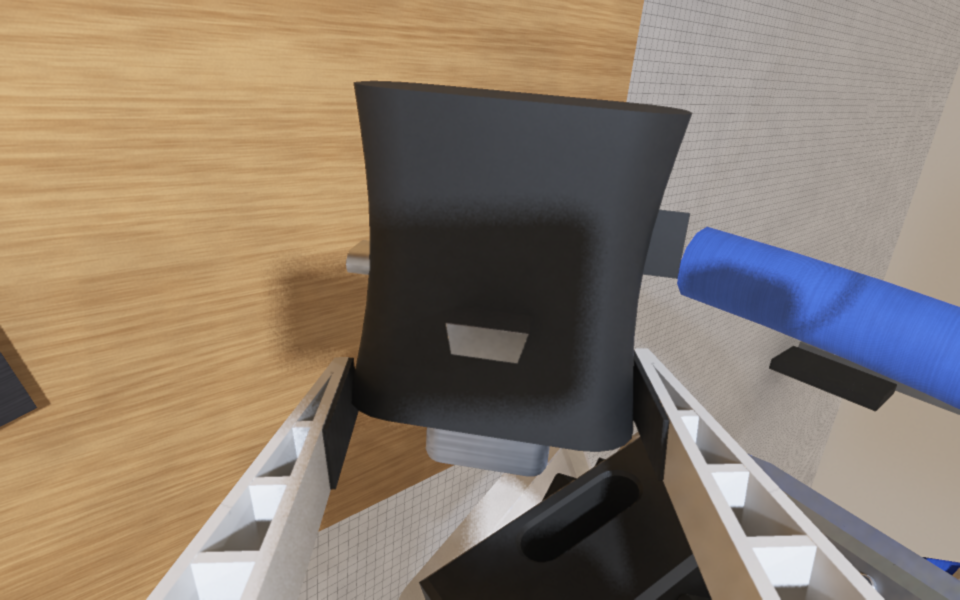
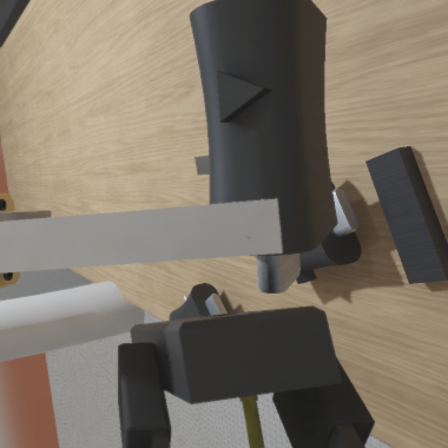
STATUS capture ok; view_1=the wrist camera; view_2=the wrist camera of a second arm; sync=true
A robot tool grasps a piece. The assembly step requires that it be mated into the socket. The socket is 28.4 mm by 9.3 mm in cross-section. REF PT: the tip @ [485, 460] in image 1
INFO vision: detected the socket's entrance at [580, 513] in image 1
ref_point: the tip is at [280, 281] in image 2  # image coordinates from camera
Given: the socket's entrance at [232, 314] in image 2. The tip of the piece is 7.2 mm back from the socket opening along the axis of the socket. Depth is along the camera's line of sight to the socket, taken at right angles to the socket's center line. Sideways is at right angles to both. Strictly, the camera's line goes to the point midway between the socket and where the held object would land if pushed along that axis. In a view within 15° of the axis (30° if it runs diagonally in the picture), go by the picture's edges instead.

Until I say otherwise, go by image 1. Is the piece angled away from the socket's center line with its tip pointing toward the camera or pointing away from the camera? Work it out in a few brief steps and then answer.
If it were straight, the piece would be seen about 48° from end-on
It's seen about 56° from end-on
Its back end leans 56 - 48 = 8° away from the camera, so its tip points toward the camera
Answer: Toward
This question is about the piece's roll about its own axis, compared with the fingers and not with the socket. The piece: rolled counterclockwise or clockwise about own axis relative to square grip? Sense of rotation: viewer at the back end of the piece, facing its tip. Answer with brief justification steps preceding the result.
Across its tip, its midline runs from [429, 451] to [542, 469]
Square in the fingers, that would run from [428, 456] to [542, 463]
So it's rolled about 10° clockwise
Answer: Clockwise
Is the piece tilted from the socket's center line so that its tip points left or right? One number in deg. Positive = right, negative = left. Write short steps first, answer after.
Tip at [485, 460]
50 mm back along its center line: [507, 234]
If it were straight, that would be at [430, 254]
The difference has a component of 78.8 px right
At about 5.47 px/mm, that's 78.8 / 5.47 = 14.4 mm
Its back end leans asin(14.4 / 50) = 17° that way, so its tip points left
Answer: -17
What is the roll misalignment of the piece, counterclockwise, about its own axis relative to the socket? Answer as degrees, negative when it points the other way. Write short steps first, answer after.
Across its tip, its midline runs from [429, 451] to [542, 469]
Matched to the socket, that would run from [434, 474] to [531, 447]
So it's rolled about 41° clockwise
Answer: -41
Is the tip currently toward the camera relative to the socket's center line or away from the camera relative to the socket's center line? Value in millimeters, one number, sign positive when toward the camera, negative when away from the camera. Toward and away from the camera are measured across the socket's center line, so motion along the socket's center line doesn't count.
-13.4
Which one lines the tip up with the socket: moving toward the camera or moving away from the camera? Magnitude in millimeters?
Toward, 13.4 mm
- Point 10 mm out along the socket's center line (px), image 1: [574, 478]
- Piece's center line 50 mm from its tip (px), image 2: [269, 109]
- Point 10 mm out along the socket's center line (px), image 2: [224, 276]
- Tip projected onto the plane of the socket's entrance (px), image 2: [285, 306]
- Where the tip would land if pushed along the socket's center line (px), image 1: [491, 484]
